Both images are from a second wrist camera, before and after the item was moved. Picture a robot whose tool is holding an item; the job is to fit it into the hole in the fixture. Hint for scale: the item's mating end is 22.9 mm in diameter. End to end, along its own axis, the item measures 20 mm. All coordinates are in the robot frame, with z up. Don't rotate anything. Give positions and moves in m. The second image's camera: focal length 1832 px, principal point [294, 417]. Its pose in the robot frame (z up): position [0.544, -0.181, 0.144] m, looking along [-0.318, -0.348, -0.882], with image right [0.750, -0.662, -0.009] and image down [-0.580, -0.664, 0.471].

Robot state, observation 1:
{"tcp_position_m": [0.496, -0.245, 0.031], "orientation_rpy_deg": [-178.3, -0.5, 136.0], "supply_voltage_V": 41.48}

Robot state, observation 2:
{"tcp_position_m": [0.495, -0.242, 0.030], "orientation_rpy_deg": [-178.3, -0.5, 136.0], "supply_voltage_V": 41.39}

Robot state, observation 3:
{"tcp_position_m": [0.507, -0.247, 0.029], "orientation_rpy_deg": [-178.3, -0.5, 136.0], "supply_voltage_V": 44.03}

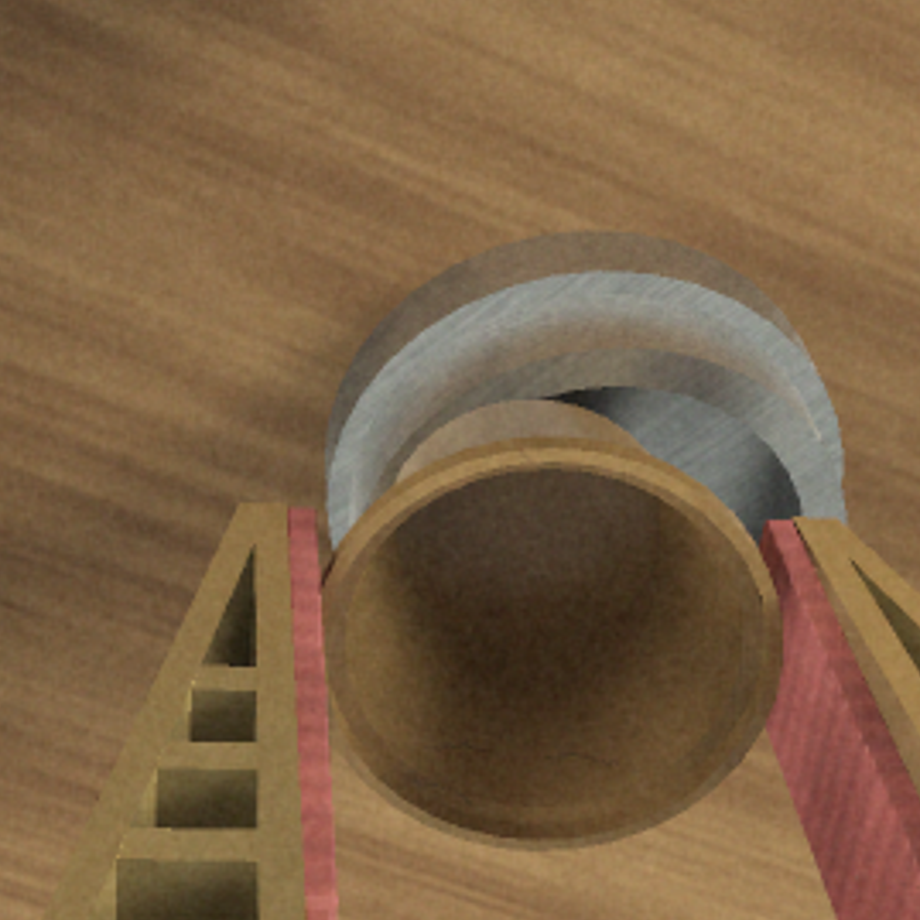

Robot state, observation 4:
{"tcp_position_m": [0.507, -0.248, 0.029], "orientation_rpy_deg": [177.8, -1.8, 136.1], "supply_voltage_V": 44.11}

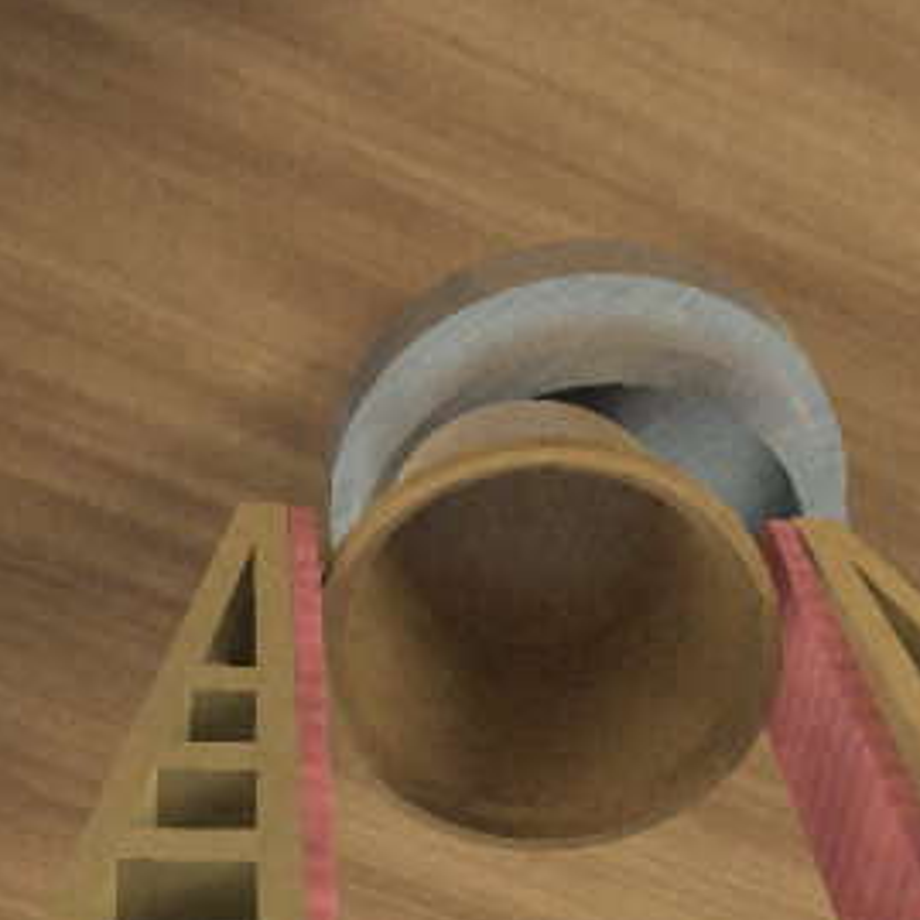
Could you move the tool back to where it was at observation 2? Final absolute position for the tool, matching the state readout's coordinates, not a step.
[0.495, -0.242, 0.030]
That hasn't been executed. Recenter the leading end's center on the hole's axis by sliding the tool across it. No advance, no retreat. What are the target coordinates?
[0.509, -0.256, 0.029]
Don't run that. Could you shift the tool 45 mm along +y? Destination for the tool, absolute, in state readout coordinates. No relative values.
[0.507, -0.203, 0.029]
